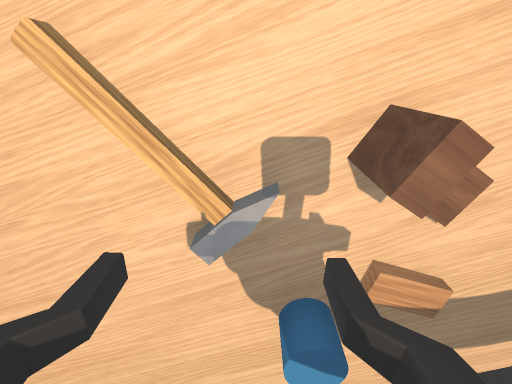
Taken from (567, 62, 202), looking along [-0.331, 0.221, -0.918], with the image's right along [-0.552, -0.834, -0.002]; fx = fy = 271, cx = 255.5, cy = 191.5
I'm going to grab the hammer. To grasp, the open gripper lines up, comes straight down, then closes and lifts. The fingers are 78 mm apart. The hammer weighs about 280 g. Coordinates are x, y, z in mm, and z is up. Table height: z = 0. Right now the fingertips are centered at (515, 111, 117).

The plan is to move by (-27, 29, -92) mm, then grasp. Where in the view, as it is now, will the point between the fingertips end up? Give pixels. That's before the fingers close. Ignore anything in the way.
(228, 230)

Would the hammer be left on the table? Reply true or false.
true

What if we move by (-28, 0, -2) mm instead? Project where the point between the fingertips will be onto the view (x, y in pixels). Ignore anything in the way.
(264, 308)

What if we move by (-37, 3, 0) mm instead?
(270, 328)
